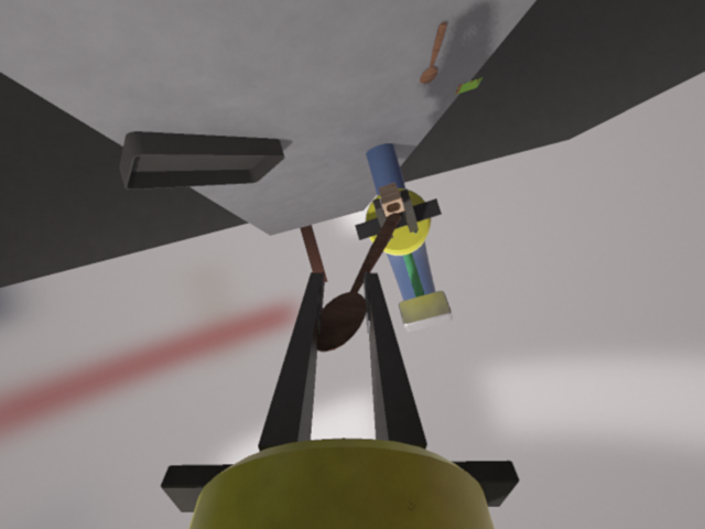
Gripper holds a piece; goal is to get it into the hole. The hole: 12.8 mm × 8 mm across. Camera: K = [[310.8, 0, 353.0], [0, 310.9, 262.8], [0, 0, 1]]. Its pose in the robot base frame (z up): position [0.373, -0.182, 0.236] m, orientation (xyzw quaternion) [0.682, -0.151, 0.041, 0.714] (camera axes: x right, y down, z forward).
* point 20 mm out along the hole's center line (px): (396, 216)
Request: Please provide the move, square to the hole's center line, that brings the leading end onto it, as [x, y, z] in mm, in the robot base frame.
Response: [0.1, -2.5, 4.5]
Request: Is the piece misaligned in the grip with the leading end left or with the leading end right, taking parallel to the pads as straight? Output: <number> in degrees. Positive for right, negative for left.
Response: 22
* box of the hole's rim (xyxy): [386, 202, 400, 212]
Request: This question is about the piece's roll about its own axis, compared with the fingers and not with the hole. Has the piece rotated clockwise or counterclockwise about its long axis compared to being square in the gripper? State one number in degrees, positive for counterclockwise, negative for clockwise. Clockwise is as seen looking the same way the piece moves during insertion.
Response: 18
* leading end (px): (395, 214)
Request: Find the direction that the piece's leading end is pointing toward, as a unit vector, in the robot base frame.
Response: [0.39, -0.80, -0.46]
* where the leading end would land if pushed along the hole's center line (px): (391, 202)
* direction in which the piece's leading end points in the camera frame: [0.36, -0.60, 0.71]
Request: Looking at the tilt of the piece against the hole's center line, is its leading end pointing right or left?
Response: right
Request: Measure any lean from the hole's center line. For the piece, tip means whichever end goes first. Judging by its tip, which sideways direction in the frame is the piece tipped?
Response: Right
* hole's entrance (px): (393, 207)
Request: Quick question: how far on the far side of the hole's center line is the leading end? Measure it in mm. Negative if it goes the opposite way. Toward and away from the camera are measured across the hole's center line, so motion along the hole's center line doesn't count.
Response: -5.1
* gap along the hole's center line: 27.7 mm
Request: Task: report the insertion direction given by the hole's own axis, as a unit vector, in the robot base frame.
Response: [0.00, -0.88, -0.48]
